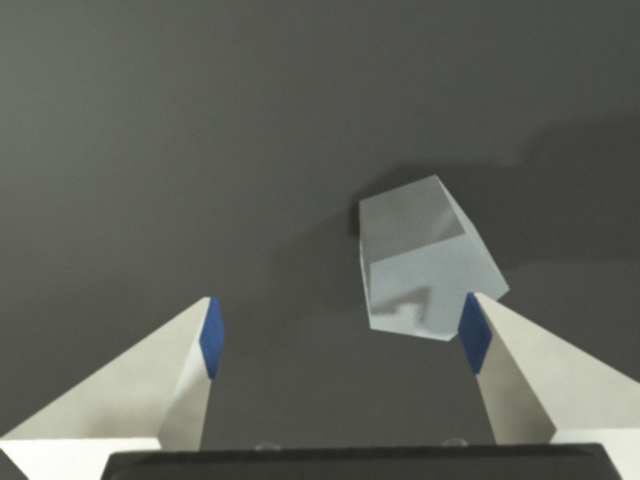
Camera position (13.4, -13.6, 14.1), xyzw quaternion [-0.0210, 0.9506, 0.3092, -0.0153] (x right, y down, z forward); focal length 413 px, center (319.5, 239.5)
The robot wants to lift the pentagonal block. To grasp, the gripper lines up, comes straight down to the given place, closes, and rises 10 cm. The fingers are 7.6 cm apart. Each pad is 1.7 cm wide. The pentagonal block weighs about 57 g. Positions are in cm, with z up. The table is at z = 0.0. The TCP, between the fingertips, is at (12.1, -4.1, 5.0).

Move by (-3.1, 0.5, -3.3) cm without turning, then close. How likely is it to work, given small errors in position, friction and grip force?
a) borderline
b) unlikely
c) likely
c

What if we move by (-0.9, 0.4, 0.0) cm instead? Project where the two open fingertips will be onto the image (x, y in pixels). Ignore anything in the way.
(250, 324) and (486, 319)

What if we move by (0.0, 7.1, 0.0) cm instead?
(236, 434) and (419, 430)

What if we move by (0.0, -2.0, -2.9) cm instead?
(230, 214) and (451, 210)

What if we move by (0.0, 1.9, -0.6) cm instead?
(228, 341) and (443, 337)

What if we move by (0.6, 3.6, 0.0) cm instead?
(214, 384) and (421, 380)

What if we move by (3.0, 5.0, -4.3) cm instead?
(182, 320) and (345, 317)
